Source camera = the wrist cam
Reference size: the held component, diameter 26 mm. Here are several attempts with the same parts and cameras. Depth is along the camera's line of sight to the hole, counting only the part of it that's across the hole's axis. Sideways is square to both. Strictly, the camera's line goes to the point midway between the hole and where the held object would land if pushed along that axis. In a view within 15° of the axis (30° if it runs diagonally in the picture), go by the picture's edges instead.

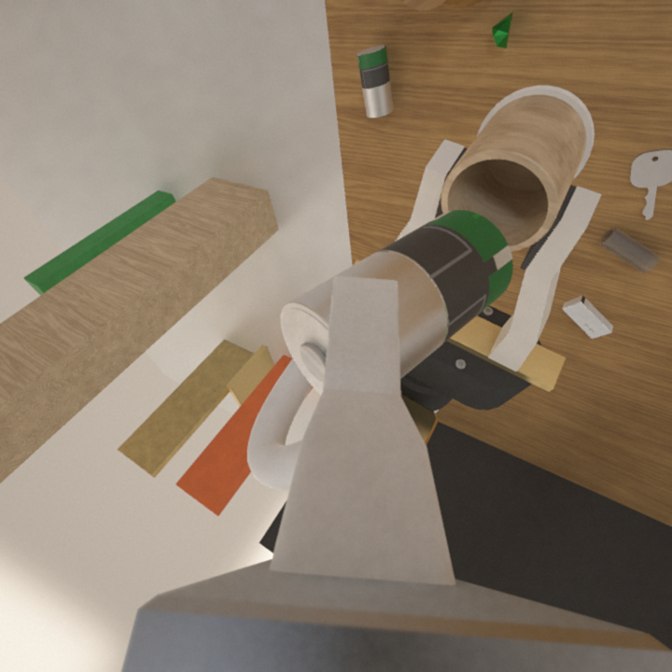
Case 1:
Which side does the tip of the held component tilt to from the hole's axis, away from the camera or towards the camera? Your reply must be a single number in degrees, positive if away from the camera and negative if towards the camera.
+4
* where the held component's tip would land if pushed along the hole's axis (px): (492, 214)

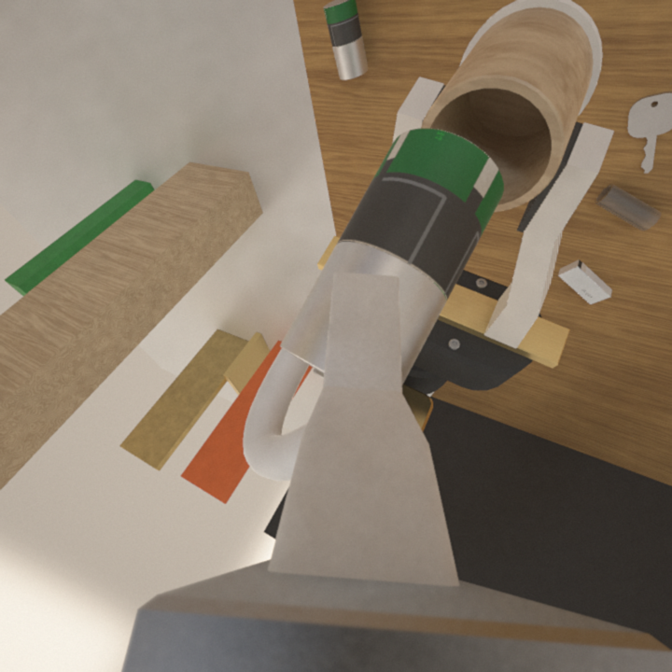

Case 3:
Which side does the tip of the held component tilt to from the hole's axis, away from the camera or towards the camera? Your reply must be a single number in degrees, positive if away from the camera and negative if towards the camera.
-22

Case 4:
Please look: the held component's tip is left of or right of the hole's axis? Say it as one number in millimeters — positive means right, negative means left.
-5.3
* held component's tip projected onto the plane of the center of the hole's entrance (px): (461, 146)

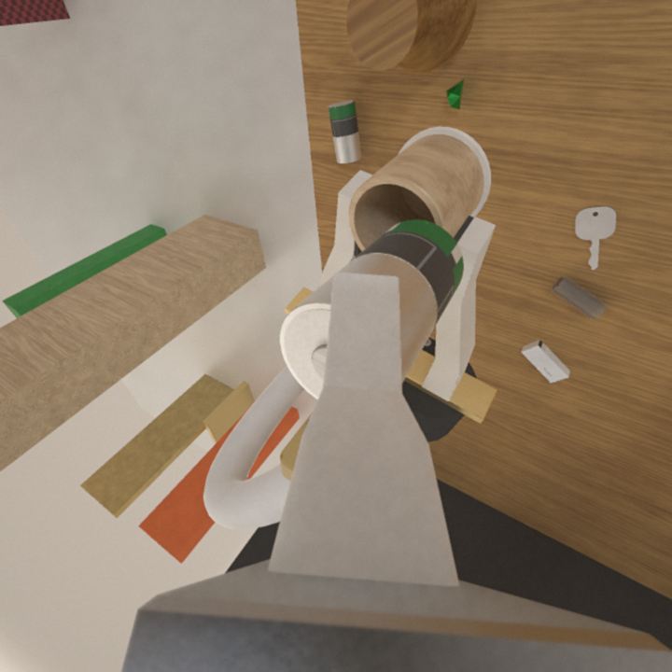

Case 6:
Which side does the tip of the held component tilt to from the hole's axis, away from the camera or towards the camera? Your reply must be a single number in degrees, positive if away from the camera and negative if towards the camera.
+12

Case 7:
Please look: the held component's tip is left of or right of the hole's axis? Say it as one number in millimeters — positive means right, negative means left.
+12.1
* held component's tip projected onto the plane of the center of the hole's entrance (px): (425, 255)

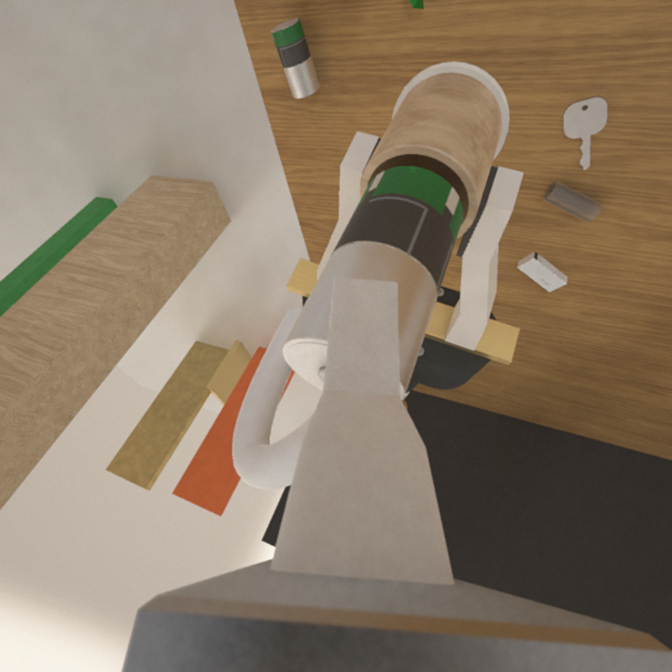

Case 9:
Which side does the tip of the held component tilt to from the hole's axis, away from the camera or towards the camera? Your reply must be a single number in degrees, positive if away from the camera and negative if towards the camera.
0

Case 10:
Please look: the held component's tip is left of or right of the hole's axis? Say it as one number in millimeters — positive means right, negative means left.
0.0
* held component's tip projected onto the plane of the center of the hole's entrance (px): (415, 202)

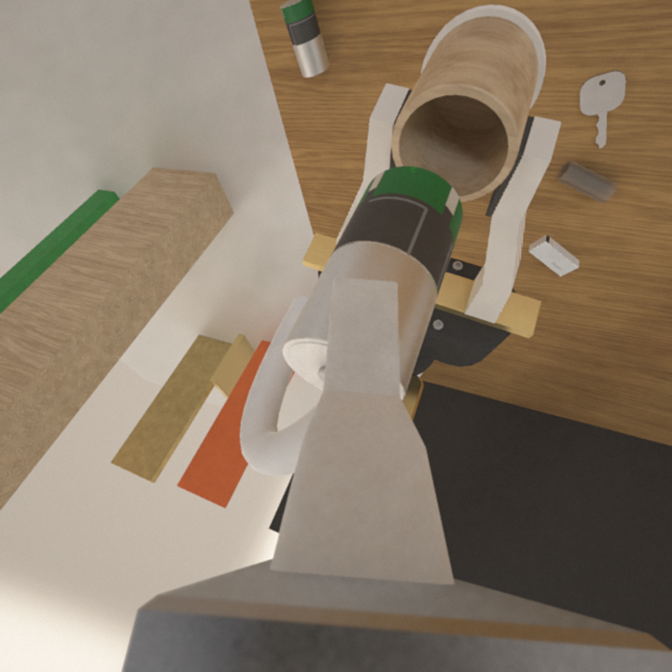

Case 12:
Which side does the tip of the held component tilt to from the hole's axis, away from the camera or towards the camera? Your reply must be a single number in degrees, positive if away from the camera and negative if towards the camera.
+1

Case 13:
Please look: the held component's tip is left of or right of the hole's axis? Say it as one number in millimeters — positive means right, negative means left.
-3.3
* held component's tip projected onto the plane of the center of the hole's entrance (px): (426, 175)

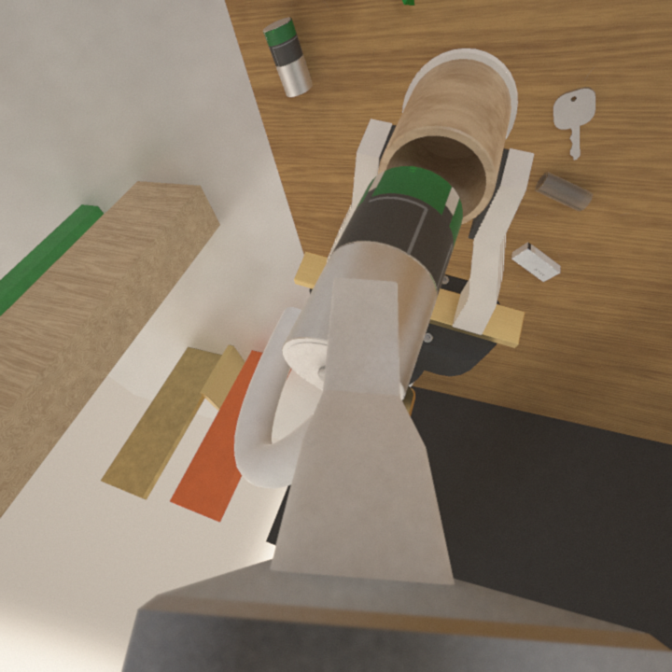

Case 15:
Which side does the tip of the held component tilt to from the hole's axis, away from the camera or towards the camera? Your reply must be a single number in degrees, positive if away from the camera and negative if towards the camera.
0

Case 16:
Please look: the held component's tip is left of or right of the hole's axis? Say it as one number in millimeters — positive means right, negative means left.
-3.1
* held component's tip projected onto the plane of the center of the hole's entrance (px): (422, 181)

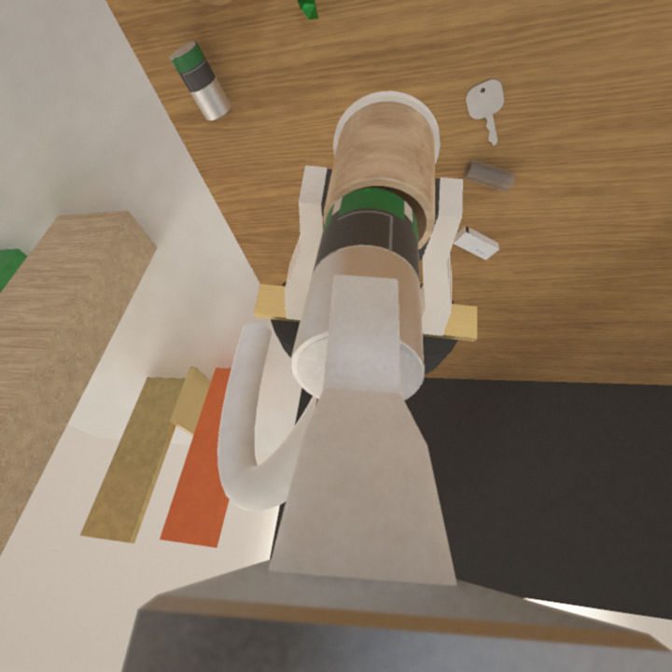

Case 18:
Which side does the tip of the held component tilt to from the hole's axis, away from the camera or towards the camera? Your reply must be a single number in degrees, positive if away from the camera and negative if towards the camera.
+13

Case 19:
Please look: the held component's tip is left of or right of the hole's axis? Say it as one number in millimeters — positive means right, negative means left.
-1.9
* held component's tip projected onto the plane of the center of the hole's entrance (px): (371, 224)

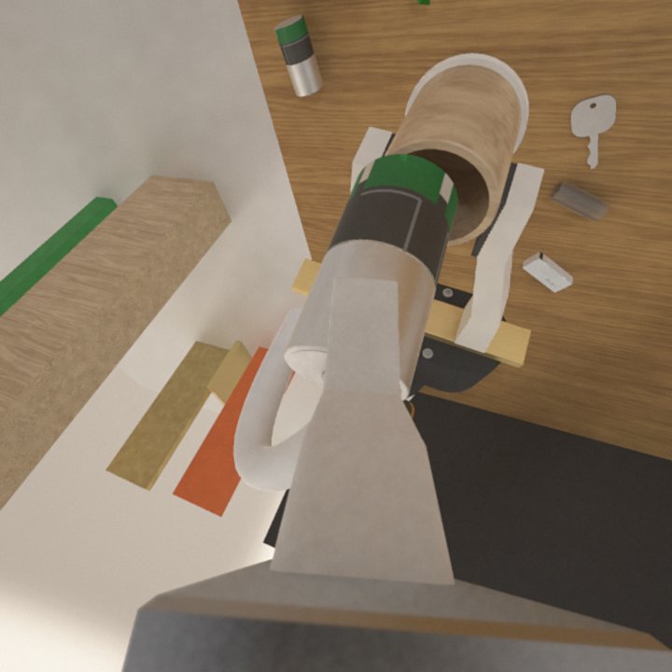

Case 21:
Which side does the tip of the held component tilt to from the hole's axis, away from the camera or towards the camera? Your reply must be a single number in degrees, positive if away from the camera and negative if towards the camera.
-4

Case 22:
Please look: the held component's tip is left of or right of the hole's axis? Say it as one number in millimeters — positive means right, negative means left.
-6.5
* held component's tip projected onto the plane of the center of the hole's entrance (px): (407, 193)
